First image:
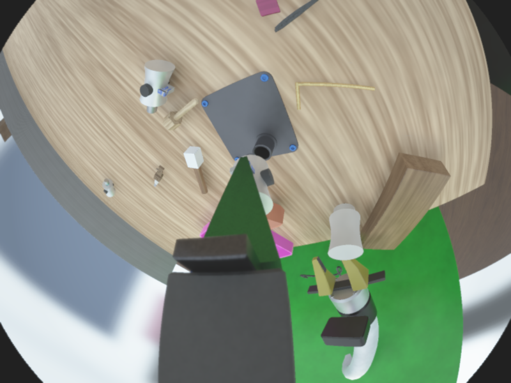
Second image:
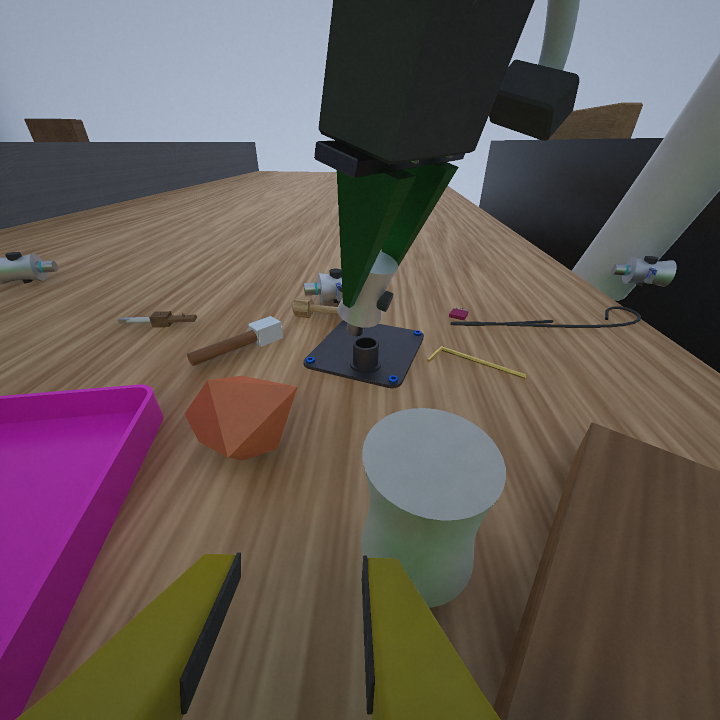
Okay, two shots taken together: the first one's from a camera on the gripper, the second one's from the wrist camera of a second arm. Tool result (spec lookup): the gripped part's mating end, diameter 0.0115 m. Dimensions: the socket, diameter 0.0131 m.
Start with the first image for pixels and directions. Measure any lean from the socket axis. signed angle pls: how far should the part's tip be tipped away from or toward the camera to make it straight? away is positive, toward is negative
-6.6°
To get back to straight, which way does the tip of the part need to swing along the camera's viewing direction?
Toward the camera
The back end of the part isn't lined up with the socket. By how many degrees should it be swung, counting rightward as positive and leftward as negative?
-15.0°
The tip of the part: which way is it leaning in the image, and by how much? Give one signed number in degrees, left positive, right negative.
15.0°
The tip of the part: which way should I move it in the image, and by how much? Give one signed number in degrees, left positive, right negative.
-15.0°
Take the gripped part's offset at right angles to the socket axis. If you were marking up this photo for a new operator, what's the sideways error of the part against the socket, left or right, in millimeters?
Left, 7.0 mm
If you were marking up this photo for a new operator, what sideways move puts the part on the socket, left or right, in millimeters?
Right, 7.0 mm
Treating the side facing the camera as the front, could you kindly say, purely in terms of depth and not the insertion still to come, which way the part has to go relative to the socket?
Toward the front
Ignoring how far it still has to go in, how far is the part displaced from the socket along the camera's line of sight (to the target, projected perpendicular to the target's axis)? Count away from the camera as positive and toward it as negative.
+4.9 mm
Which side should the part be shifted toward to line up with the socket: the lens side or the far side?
the lens side
